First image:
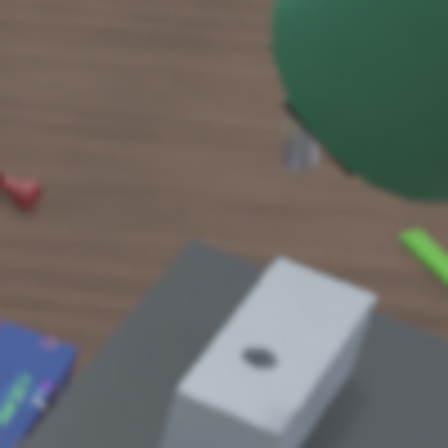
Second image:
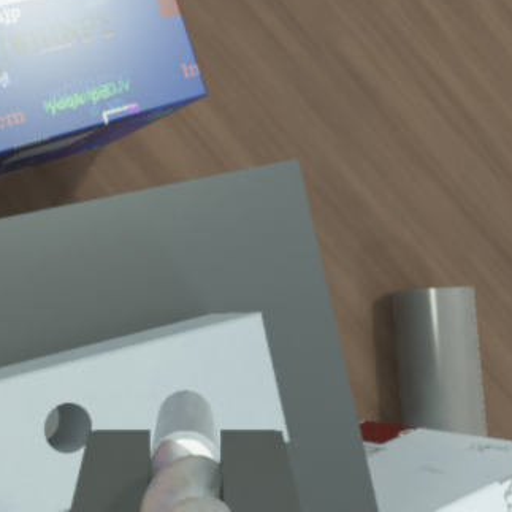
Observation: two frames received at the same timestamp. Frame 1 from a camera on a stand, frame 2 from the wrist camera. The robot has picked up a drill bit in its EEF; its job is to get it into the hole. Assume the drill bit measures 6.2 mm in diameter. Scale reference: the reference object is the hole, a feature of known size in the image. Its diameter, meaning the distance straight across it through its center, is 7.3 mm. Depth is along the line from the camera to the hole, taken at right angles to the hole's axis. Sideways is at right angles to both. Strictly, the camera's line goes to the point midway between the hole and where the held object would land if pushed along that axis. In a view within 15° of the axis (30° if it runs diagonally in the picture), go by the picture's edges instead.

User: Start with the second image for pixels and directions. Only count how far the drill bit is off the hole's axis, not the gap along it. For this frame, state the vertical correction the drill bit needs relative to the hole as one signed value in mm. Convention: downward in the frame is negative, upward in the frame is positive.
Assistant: -4.6 mm

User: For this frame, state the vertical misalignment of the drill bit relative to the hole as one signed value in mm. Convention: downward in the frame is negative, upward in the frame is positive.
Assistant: +4.6 mm

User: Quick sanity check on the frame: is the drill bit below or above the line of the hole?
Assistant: Above

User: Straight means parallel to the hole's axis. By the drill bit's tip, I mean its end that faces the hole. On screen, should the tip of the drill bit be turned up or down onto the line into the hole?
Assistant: down

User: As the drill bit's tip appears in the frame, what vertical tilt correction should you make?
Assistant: Tip tilted down

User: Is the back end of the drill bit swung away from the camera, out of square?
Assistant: No
